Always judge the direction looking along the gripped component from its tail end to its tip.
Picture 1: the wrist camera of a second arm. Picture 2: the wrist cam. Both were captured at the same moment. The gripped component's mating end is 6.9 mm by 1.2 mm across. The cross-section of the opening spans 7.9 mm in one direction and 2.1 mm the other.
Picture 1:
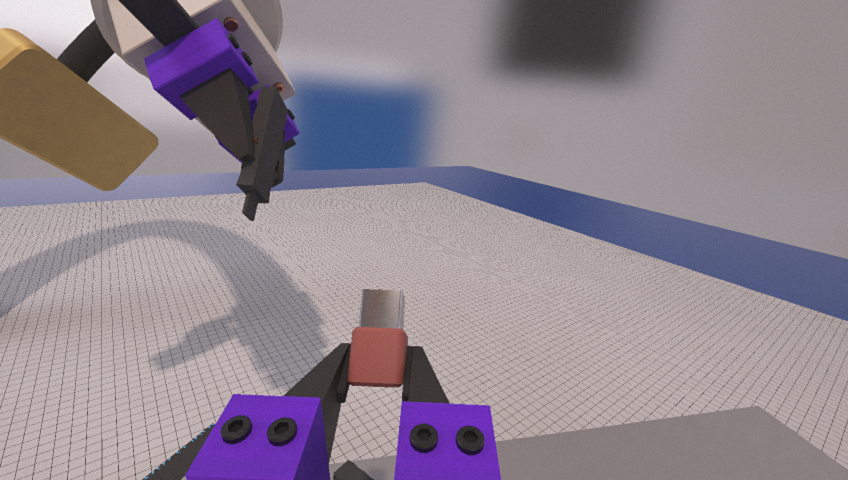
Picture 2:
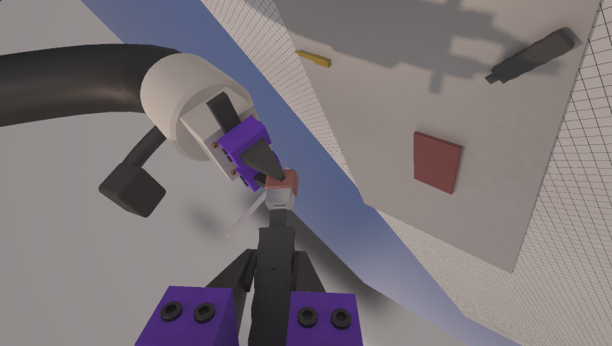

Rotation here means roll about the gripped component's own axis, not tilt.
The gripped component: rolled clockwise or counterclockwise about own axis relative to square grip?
Counterclockwise

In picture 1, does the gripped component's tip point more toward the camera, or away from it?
Toward
